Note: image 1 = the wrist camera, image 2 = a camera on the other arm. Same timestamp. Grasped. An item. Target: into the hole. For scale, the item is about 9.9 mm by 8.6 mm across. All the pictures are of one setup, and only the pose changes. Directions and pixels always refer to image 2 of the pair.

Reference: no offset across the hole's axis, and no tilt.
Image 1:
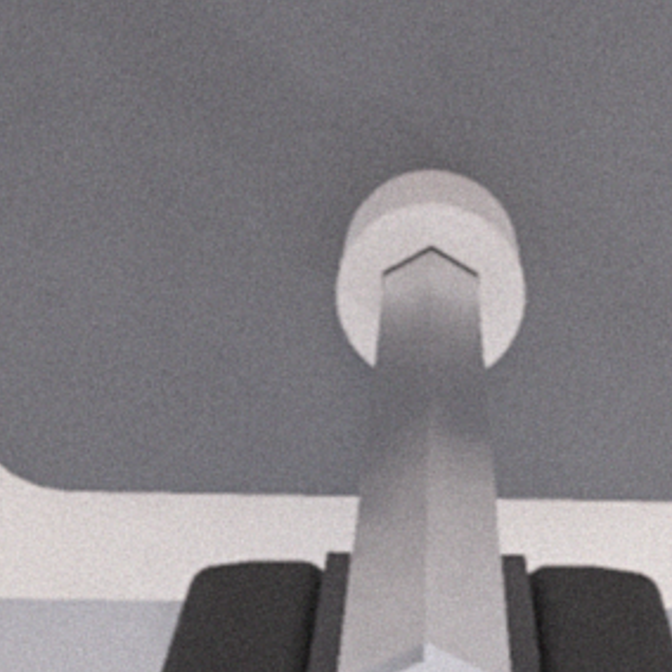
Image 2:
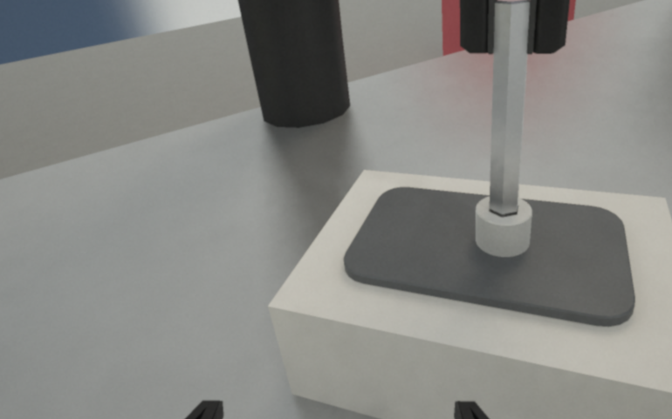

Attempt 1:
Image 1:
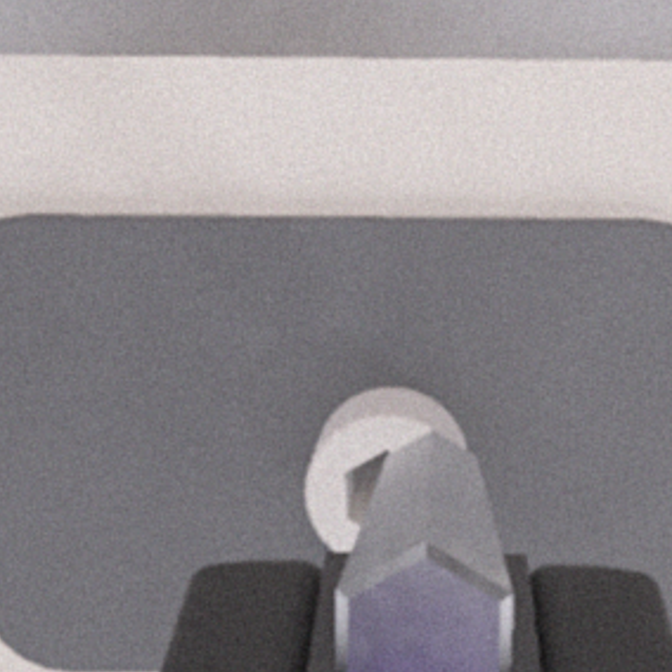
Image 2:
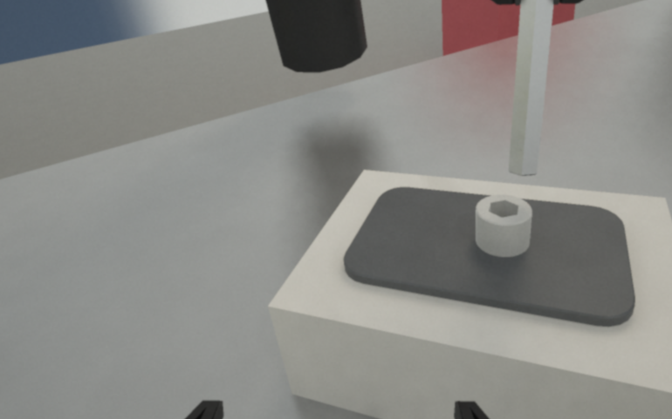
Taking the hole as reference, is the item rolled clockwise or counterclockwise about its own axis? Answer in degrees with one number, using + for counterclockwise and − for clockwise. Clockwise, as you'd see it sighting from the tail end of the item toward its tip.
-1
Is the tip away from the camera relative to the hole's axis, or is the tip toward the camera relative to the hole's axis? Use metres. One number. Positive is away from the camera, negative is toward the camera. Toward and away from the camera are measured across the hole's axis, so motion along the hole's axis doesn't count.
0.0050
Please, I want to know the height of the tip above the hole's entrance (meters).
0.0113
